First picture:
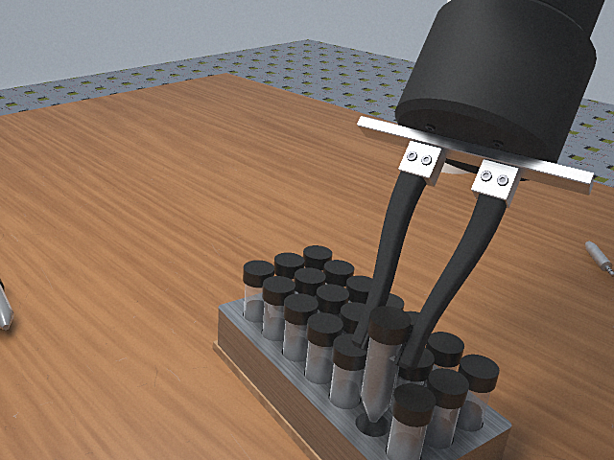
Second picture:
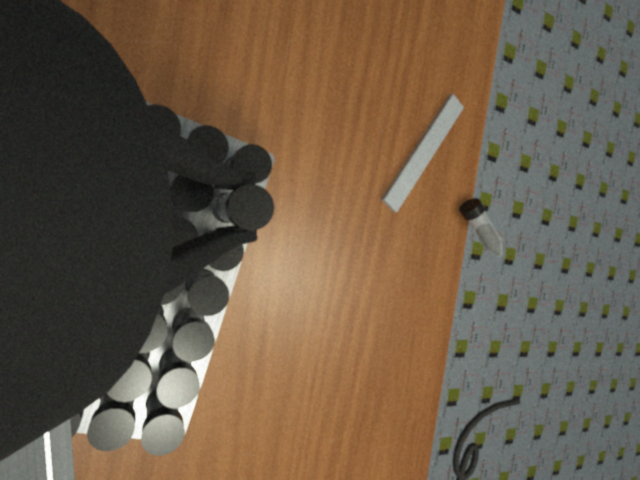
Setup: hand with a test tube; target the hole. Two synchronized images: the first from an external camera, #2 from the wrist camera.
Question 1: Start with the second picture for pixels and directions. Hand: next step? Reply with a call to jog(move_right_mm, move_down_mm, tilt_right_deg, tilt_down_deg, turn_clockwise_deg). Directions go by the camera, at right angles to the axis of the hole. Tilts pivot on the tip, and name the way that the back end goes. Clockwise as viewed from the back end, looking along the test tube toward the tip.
jog(0.4, -0.2, 0, 0, 0)
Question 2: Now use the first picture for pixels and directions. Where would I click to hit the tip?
(373, 419)
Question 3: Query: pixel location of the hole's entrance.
(372, 424)
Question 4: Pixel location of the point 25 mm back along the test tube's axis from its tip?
(379, 380)
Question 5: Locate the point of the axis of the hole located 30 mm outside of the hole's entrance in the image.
(380, 377)
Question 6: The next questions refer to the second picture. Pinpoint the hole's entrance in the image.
(227, 207)
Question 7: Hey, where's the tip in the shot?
(227, 208)
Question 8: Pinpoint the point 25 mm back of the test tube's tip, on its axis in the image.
(235, 207)
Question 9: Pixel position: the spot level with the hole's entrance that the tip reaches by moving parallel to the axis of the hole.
(226, 208)
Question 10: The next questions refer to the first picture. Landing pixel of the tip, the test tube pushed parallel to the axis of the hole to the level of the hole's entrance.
(372, 423)
